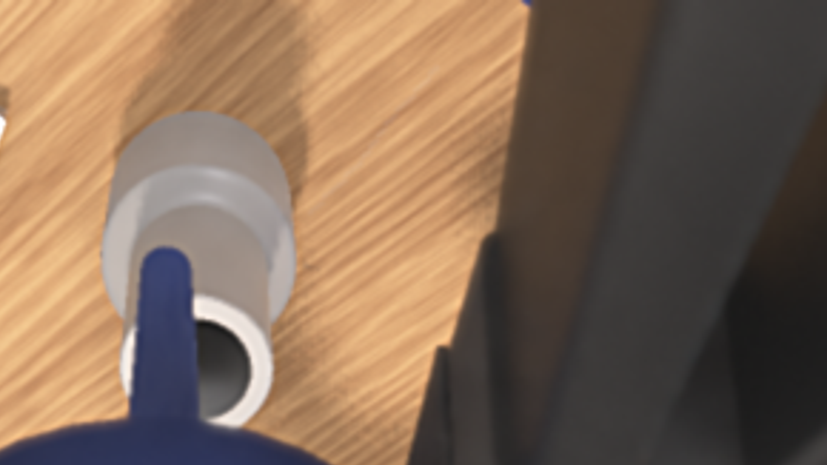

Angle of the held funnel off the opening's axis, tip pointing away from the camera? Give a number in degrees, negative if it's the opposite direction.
-1
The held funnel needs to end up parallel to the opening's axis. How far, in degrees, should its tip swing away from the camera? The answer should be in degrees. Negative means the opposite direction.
1
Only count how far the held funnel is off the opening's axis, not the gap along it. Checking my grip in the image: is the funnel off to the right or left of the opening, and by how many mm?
Left, 4.9 mm
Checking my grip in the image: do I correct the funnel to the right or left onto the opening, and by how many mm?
Right, 4.9 mm
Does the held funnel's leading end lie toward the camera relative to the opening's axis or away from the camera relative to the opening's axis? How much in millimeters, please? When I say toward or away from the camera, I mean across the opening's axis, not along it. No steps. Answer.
toward, 21.9 mm
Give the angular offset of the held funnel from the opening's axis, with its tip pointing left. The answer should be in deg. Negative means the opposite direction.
1
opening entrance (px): (196, 371)
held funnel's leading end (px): (166, 271)
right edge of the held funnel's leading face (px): (192, 273)
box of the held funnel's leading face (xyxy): [140, 246, 192, 296]
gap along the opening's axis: 14.0 mm
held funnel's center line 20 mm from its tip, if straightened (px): (161, 345)
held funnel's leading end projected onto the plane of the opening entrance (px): (169, 226)
